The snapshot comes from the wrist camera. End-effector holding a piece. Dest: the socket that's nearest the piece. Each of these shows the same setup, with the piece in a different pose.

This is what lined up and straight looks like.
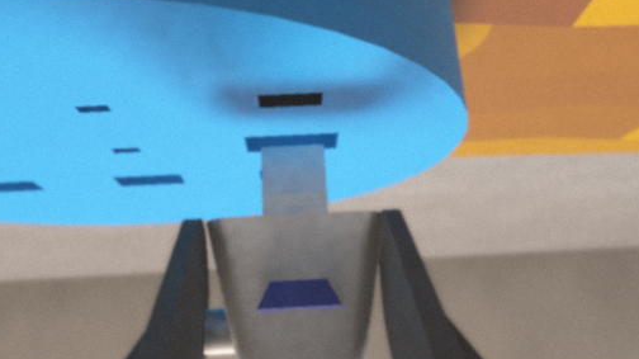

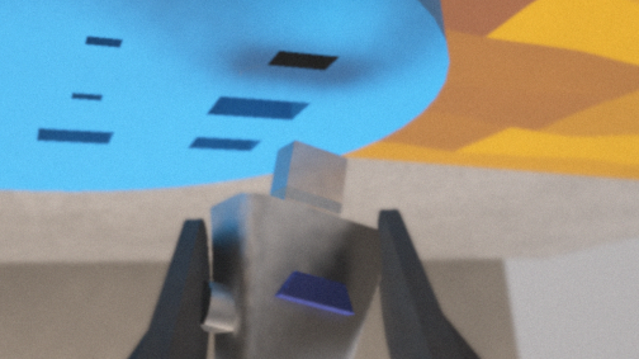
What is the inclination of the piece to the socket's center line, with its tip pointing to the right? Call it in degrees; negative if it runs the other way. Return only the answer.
11.3

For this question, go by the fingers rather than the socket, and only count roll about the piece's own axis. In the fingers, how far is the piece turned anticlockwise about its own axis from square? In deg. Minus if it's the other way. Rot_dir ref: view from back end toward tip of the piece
-28.6

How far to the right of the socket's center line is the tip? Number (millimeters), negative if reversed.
0.7
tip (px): (312, 153)

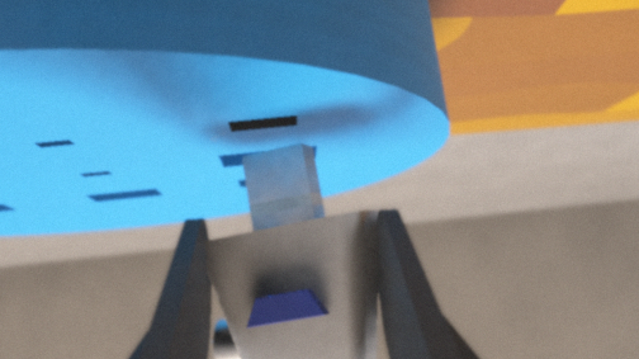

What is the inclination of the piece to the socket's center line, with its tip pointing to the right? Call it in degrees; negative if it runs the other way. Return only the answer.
-4.5

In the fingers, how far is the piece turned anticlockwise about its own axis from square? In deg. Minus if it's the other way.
18.6

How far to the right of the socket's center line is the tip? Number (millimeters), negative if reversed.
1.7
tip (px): (277, 150)

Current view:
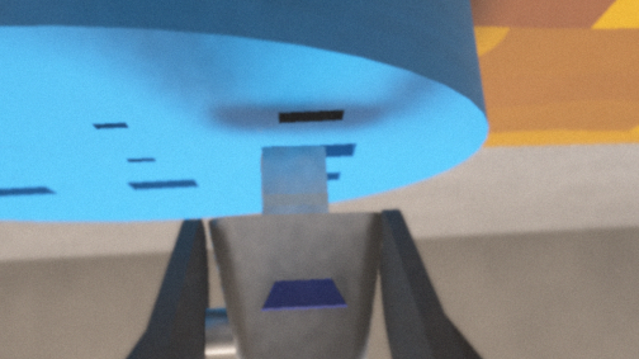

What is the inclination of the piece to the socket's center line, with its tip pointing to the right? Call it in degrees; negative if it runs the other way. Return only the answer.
0.0

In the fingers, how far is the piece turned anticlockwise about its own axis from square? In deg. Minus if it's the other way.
-5.2

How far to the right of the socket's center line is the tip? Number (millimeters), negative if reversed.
-3.0
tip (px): (292, 150)

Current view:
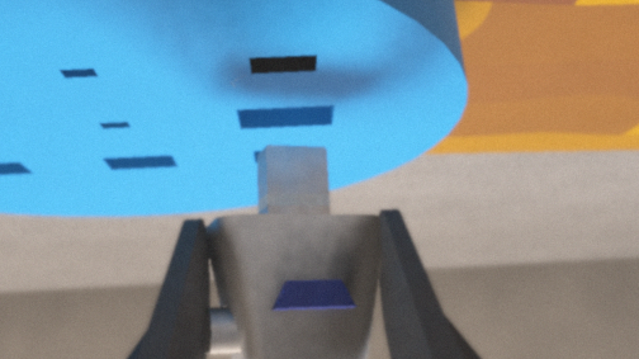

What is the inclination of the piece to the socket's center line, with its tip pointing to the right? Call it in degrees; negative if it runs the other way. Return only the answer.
0.1

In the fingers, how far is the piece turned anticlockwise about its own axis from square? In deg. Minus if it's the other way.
-16.8

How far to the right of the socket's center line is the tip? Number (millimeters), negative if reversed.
0.7
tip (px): (291, 150)

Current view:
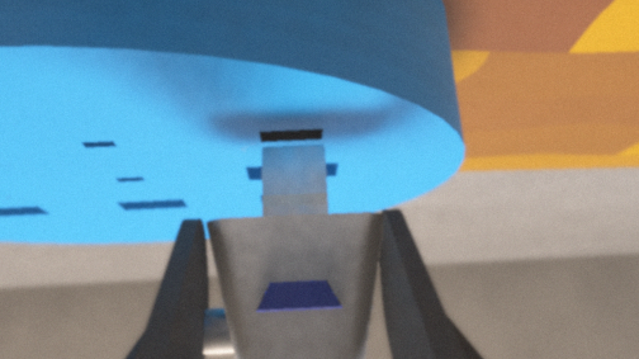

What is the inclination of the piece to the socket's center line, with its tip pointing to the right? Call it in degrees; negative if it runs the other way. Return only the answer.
0.4

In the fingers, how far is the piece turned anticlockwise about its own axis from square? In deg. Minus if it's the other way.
0.0

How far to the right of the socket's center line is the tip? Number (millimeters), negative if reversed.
0.2
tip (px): (293, 150)

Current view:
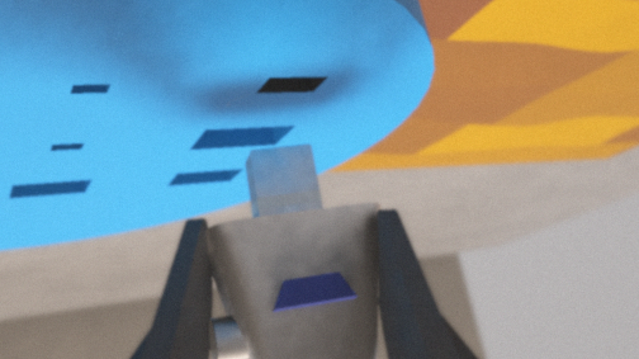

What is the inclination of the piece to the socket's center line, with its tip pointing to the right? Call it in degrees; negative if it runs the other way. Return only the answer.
0.7

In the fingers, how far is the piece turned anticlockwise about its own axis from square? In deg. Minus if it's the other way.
-11.8

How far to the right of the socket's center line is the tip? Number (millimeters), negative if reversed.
-3.9
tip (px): (277, 152)

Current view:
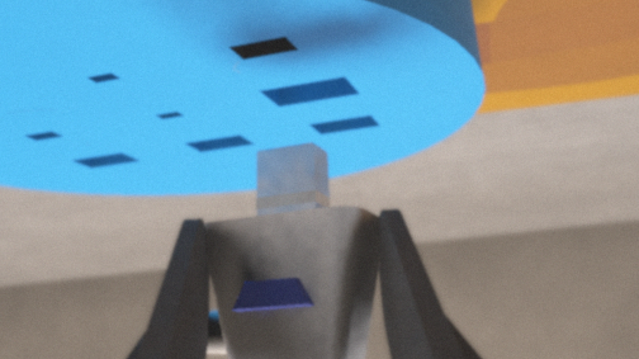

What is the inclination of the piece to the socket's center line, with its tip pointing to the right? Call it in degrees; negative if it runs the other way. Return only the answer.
1.2

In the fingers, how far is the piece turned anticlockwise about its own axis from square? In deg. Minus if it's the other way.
23.9

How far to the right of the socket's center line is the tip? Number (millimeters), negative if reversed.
3.8
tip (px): (292, 150)
